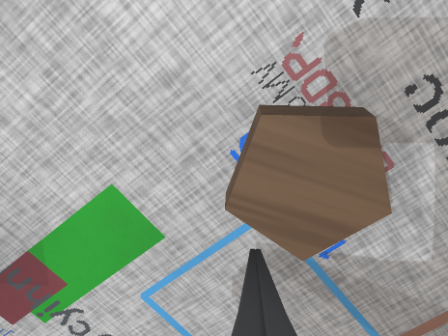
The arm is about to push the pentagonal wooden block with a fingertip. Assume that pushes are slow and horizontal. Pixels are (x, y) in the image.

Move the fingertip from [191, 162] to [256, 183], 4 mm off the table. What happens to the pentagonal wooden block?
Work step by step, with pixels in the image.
In the image, it goes mostly right.
The center of mass is at [307, 178].
The push's line passes below the center of mass.
Pushing right, below the center of mass, turns it counterclockwise.
Answer: It slides, and turns counterclockwise by about 10° (seen from above).
